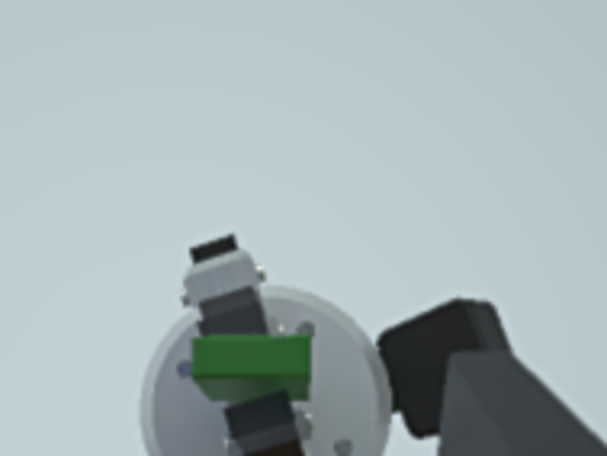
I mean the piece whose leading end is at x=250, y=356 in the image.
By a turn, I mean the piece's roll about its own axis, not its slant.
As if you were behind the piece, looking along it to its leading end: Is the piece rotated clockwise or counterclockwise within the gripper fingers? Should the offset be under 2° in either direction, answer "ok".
counterclockwise
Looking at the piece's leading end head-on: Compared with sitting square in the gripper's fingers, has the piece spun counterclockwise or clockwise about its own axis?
clockwise
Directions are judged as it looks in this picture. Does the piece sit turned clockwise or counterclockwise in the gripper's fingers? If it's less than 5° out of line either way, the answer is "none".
clockwise
